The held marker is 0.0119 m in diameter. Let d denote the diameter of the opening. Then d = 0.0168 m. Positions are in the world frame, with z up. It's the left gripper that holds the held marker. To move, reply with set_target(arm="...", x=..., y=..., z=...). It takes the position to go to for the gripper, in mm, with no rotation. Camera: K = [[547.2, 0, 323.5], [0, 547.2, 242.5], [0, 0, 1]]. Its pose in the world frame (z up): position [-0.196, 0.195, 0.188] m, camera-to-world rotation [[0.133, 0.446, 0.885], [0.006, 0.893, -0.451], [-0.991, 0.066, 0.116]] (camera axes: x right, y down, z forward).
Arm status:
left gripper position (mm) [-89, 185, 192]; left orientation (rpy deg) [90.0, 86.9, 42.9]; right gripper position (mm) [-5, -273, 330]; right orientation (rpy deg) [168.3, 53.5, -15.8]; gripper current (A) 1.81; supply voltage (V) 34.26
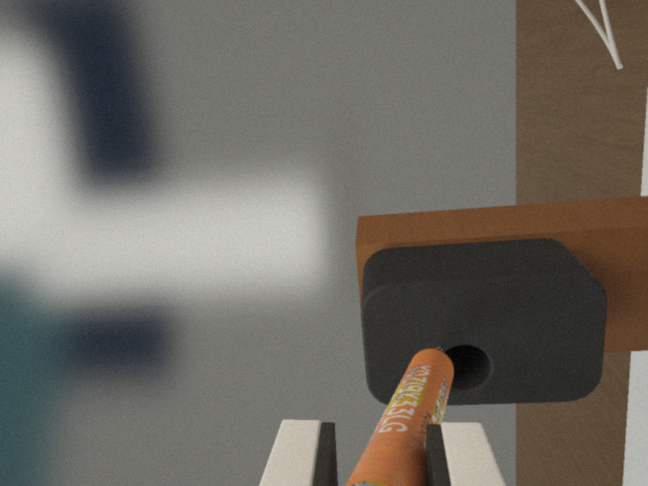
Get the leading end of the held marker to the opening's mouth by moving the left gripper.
set_target(arm="left", x=-83, y=190, z=185)
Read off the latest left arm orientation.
[90.0, 86.9, 42.9]
